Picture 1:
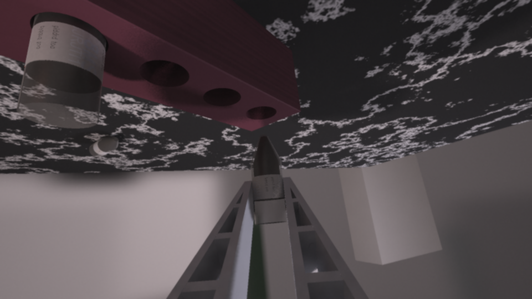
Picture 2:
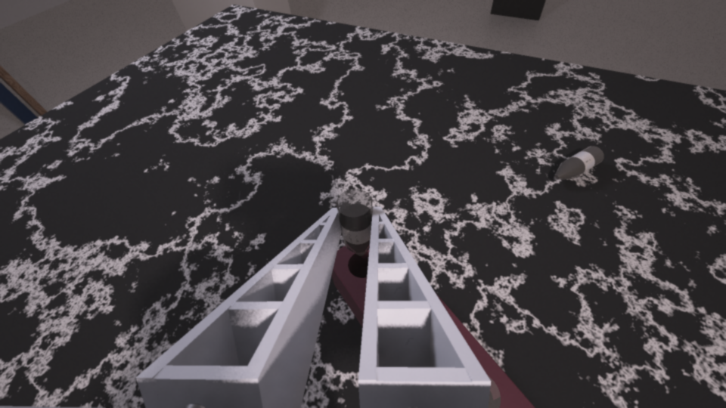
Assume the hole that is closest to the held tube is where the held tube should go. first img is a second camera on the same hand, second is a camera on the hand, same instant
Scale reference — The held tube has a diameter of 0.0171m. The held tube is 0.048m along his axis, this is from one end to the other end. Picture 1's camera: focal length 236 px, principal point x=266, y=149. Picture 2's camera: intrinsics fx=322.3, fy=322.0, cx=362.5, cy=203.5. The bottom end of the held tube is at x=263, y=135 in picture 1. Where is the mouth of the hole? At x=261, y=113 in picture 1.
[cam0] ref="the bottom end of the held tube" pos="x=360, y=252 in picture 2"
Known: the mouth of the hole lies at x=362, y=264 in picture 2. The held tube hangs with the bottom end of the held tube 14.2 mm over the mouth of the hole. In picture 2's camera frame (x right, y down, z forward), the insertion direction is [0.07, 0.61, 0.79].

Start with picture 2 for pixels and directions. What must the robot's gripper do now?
It's lined up and straight, so push it straight in.
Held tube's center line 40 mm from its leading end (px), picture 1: x=269, y=206
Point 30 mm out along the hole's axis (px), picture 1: x=266, y=162
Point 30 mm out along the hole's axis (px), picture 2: x=358, y=238
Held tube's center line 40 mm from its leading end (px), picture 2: x=355, y=212
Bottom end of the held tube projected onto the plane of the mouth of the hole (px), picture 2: x=362, y=263
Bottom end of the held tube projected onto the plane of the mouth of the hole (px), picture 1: x=261, y=113
